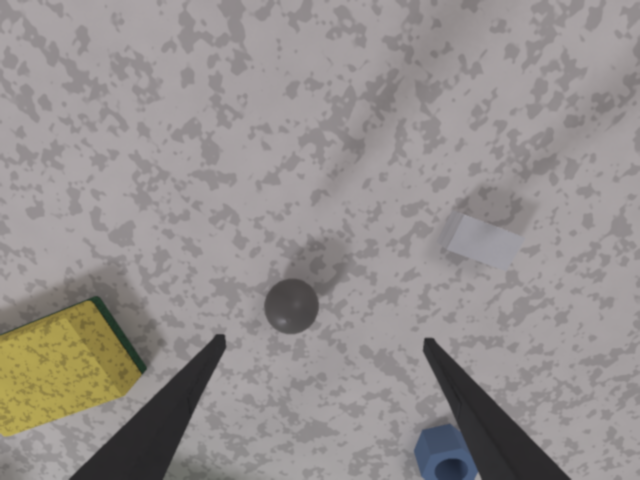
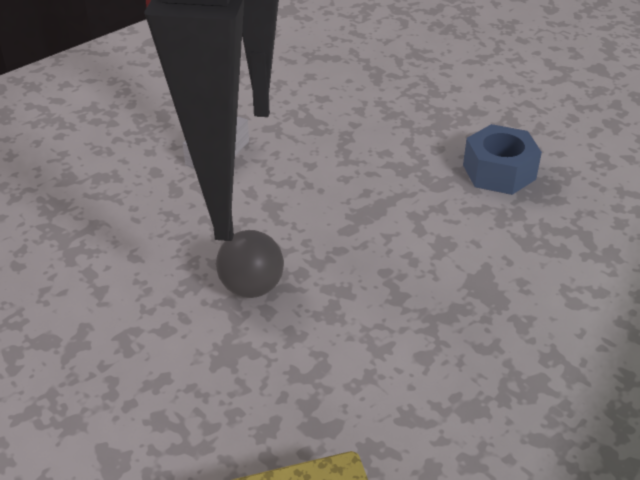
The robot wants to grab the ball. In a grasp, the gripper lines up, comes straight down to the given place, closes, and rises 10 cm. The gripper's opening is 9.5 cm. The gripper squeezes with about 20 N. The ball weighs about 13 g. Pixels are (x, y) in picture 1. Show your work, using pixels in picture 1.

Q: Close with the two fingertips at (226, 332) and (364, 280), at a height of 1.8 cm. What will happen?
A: Way in: clear.
The fingers overlap it by 1.7 cm from their tips.
Width at the pads: 3.3 cm
Once gripped, the pads press on it about 10° from head-on.
Weight: about 13 g
Center of mass: (291, 305), 0.1 cm horizontally from the middle of where it's gripped
The pads can hold that.
Answer: It's held firmly, and lifts cleanly.
